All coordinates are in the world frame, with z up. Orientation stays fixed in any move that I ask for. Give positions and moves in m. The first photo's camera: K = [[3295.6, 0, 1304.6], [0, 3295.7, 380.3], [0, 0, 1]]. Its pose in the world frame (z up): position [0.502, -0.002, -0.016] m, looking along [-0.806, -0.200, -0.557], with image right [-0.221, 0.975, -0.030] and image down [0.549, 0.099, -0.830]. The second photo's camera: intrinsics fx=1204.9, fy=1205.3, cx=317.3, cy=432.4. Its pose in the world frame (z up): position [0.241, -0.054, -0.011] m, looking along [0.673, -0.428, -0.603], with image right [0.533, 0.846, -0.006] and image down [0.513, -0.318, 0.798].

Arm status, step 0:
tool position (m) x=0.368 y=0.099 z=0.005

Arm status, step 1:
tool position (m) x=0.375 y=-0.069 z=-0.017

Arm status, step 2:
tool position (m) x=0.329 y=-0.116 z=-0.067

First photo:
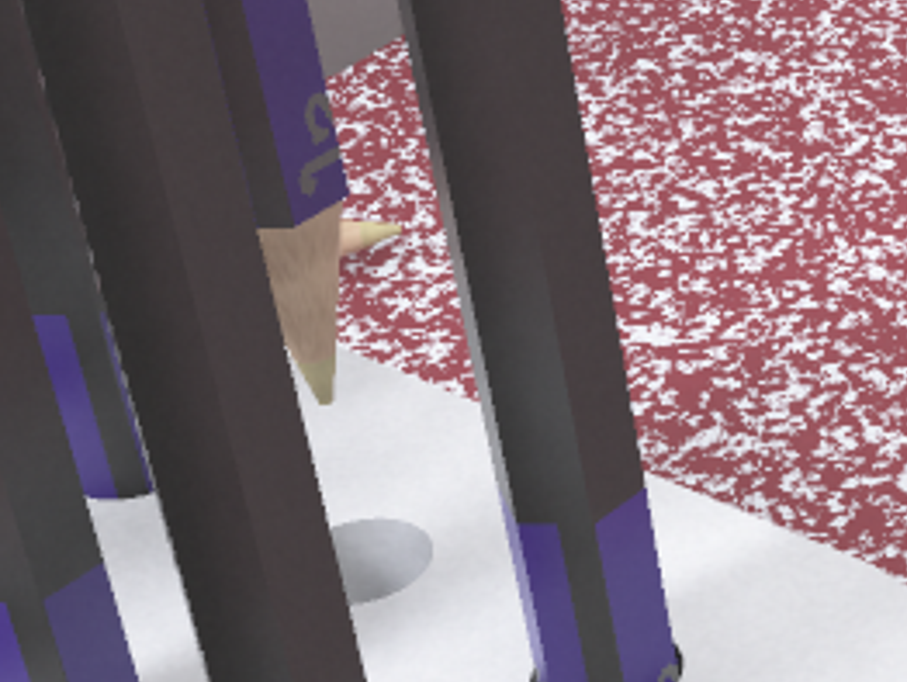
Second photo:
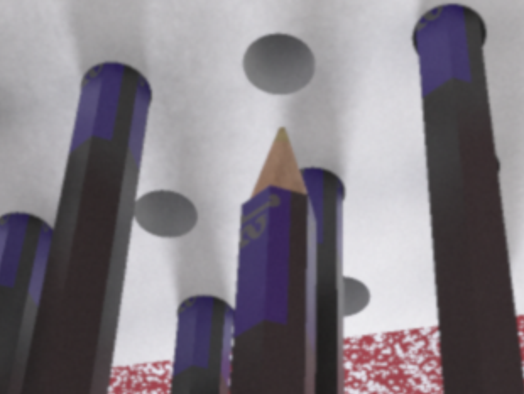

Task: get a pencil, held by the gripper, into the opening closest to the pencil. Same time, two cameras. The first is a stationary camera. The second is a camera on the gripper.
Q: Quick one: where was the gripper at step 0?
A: x=0.368 y=0.099 z=0.005

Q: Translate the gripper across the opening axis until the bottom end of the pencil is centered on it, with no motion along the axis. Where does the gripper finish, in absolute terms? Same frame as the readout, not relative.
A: x=0.329 y=-0.117 z=-0.067
